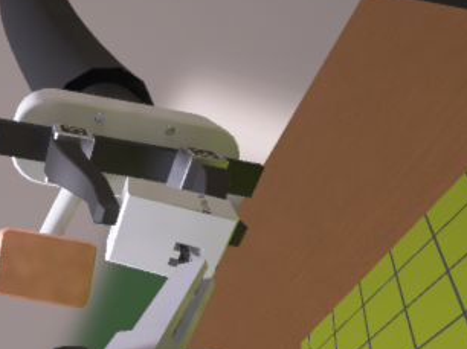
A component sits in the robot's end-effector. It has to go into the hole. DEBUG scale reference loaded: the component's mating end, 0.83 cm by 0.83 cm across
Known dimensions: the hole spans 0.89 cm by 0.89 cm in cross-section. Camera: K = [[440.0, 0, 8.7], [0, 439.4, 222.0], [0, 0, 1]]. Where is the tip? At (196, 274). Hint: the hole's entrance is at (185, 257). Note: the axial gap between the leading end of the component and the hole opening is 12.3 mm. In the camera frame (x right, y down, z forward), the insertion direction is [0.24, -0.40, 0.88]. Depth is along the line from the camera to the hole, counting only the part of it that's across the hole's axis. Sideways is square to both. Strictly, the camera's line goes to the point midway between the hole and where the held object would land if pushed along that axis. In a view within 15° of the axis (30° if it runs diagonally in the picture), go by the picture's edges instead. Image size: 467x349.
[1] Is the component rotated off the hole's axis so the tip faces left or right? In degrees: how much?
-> 17 degrees right

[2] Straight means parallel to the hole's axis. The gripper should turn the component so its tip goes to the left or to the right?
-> So the tip goes to the left.

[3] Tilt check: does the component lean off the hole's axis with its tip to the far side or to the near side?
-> far side

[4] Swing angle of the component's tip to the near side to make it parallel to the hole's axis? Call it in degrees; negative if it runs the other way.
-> 11

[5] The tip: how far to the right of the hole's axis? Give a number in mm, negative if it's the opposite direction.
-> 2.1

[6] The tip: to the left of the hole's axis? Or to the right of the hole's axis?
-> right

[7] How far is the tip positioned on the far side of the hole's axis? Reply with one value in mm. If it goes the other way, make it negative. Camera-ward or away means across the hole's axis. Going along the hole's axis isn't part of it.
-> -0.4

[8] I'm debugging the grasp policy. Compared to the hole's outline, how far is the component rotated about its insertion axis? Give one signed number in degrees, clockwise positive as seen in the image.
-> -38°

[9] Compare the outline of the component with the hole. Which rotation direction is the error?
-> Counterclockwise

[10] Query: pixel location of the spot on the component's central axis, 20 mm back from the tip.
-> (180, 302)

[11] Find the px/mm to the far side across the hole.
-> 2.7

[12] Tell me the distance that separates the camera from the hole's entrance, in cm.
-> 15.6 cm

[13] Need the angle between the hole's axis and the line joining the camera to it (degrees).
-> 28

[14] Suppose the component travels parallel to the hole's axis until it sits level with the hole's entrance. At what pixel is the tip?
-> (191, 255)

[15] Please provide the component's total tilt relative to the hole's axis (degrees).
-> 20
